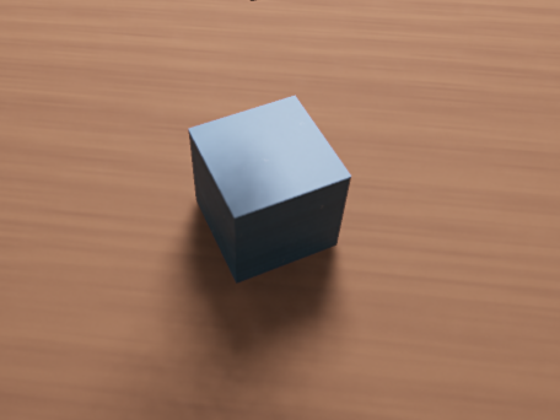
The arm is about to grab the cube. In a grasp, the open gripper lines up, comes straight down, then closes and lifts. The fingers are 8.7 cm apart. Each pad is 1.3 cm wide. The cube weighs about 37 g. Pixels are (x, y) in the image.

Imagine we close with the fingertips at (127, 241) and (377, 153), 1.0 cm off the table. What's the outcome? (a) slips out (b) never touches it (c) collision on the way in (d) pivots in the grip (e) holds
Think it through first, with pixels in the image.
Way in: clear.
The fingers overlap it by 2.5 cm from their tips.
Width at the pads: 3.4 cm
Once gripped, the pads press on it head-on.
Weight: about 37 g
Center of mass: (265, 189), 0.4 cm horizontally from the middle of where it's gripped
The pads can hold that.
Answer: e
